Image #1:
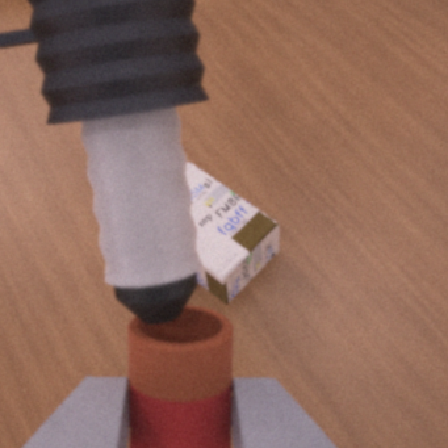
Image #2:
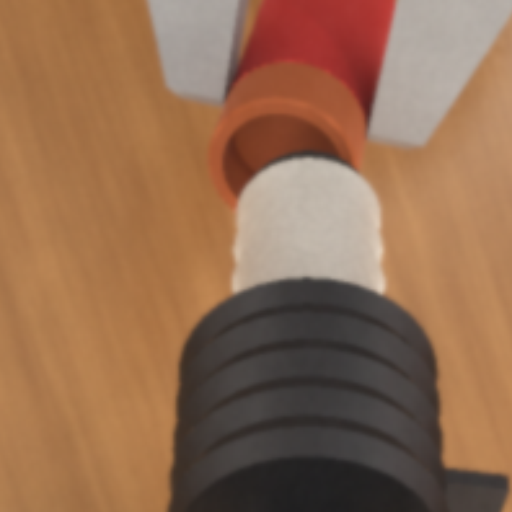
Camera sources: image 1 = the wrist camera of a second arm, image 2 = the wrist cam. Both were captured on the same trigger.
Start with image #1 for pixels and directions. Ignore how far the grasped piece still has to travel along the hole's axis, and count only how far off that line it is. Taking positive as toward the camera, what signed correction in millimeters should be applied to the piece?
-1 mm
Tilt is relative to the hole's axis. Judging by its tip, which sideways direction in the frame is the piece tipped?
Right
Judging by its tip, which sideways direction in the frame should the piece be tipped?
Left
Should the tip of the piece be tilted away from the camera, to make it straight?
Yes
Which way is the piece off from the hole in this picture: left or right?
left
